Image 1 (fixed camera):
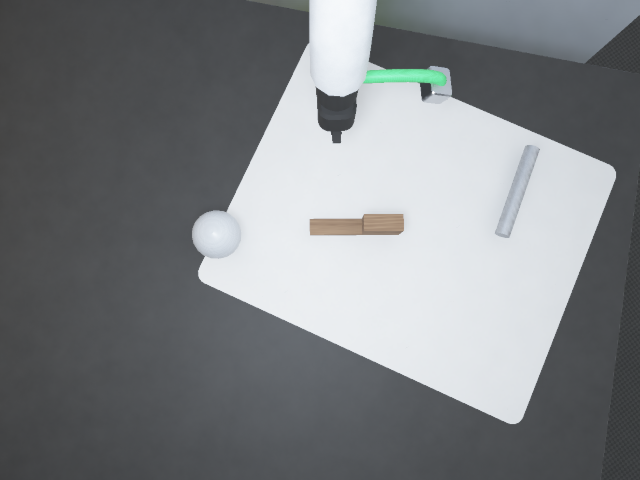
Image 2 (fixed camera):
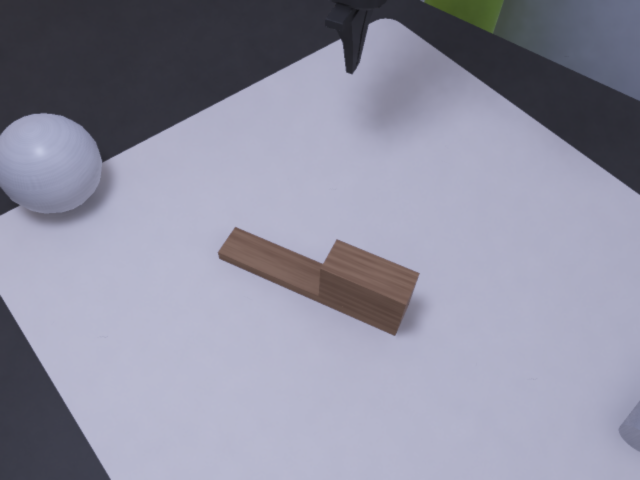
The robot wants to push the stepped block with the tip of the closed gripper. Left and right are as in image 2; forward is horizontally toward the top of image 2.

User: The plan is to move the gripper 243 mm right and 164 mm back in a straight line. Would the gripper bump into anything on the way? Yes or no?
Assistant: No
